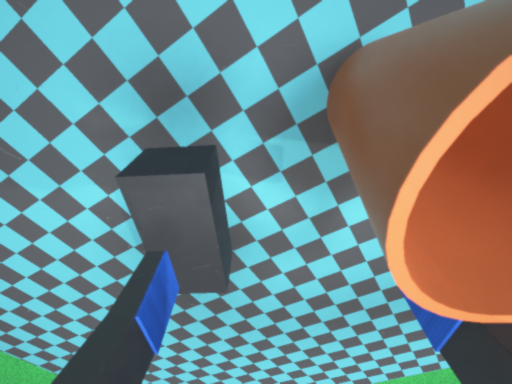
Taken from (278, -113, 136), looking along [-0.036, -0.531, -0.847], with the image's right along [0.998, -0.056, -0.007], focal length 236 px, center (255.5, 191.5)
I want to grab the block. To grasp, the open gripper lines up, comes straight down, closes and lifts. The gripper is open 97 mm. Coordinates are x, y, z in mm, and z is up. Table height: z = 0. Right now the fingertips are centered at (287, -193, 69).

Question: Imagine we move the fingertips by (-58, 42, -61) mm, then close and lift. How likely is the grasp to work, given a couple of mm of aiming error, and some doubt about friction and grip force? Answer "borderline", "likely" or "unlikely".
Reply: borderline

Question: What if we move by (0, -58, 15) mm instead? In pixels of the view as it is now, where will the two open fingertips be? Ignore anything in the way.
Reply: (192, 370) and (387, 368)

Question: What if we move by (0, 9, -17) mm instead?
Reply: (180, 228) and (389, 223)

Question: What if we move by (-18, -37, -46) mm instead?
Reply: (181, 252) and (324, 249)

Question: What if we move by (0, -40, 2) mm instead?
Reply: (191, 324) and (383, 322)

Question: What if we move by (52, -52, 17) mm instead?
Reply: (297, 368) and (506, 367)

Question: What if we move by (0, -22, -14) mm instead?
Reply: (192, 276) and (377, 273)

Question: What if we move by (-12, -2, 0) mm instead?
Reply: (147, 274) and (374, 270)
